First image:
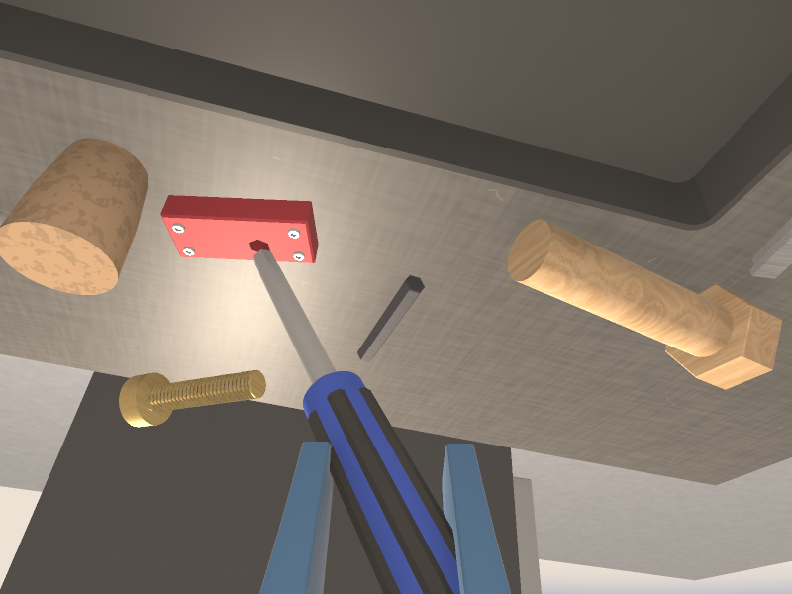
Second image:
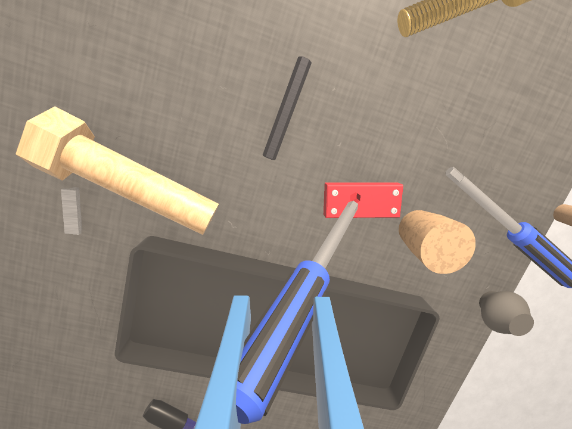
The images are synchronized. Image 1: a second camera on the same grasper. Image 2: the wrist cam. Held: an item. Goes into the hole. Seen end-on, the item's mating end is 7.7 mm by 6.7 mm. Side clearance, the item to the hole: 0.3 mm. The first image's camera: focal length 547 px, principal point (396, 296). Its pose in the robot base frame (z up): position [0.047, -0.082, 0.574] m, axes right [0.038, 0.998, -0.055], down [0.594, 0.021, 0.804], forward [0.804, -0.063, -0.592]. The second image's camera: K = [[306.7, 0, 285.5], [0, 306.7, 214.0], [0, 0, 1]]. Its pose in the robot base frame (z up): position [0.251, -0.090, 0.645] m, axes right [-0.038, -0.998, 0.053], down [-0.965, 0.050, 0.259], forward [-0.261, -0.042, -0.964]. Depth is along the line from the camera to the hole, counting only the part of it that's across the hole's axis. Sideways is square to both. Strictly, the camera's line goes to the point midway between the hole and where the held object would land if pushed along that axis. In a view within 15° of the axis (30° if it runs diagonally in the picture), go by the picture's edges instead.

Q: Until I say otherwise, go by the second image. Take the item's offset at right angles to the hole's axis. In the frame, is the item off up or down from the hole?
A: down

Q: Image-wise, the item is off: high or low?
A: Low

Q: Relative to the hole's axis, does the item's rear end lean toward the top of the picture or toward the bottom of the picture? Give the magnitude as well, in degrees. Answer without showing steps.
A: down, 14.9 deg

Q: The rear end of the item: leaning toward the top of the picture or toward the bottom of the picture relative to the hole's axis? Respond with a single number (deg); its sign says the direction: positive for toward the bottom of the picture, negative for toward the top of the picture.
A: +14.9

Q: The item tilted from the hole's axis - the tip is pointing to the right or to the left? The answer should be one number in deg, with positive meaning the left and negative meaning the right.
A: -28.3

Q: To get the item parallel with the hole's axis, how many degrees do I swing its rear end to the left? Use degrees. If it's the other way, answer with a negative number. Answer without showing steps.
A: -28.3
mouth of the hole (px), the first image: (259, 246)
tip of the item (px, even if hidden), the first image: (262, 257)
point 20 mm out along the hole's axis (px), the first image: (248, 287)
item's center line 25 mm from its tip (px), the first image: (281, 293)
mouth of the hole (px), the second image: (355, 198)
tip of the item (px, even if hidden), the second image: (353, 205)
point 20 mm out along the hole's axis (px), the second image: (363, 204)
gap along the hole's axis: 8 mm
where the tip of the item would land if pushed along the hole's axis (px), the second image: (350, 202)
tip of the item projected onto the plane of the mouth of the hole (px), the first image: (267, 241)
